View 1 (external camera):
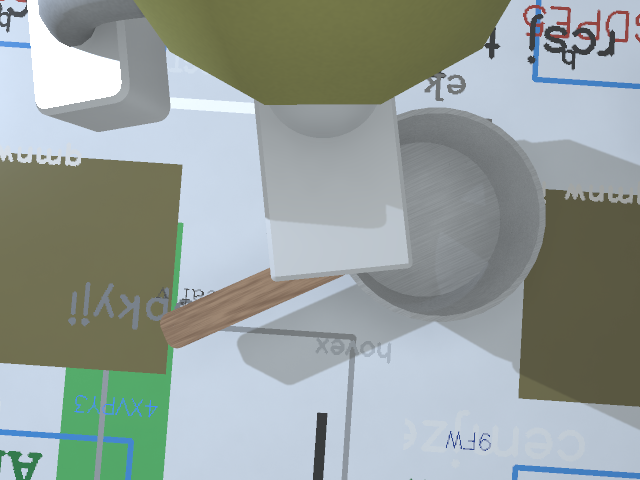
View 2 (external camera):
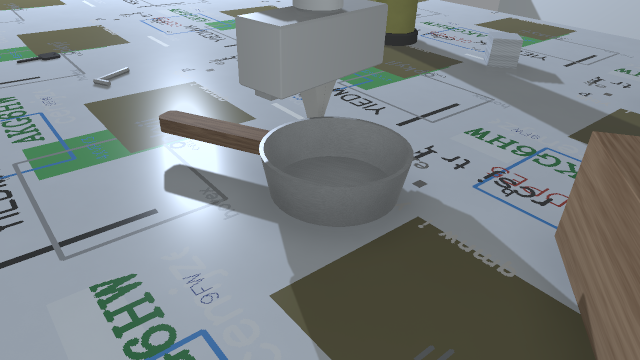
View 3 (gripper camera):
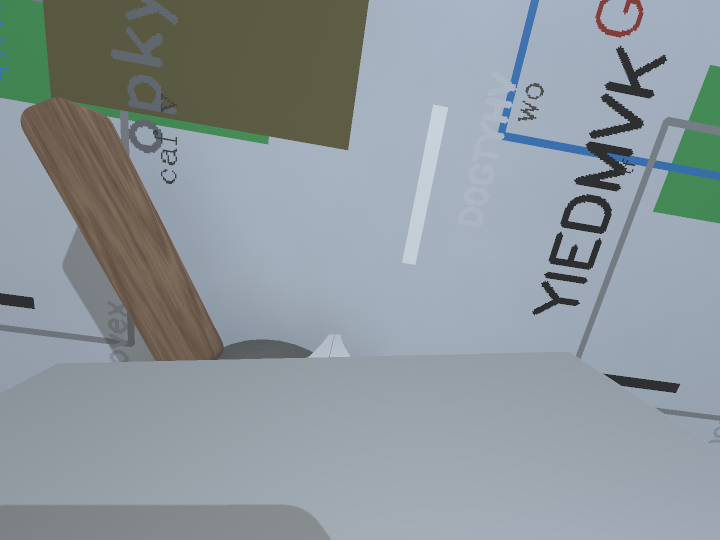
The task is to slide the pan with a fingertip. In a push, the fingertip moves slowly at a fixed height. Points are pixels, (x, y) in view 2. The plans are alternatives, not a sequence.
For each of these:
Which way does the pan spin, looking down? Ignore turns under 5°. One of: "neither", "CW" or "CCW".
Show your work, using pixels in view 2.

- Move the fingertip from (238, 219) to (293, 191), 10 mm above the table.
Center of mass: (324, 171)
Looking along the push, its line passes 1 mm right of the center of mass.
That leaves almost no lever to turn it.
Answer: neither

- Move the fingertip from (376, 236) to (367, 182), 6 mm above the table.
Center of mass: (324, 171)
Looking along the push, its line passes 38 mm right of the center of mass.
Pushing on the right turns it counterclockwise.
Answer: CCW

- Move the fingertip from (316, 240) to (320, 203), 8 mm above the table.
Center of mass: (324, 171)
Looking along the push, its line passes 1 mm left of the center of mass.
That leaves almost no lever to turn it.
Answer: neither

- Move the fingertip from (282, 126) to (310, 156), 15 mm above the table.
Center of mass: (324, 171)
Looking along the push, its line passes 1 mm right of the center of mass.
That leaves almost no lever to turn it.
Answer: neither

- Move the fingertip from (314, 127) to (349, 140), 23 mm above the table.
Center of mass: (324, 171)
Looking along the push, its line passes 49 mm left of the center of mass.
Pushing on the left turns it clockwise.
Answer: CW
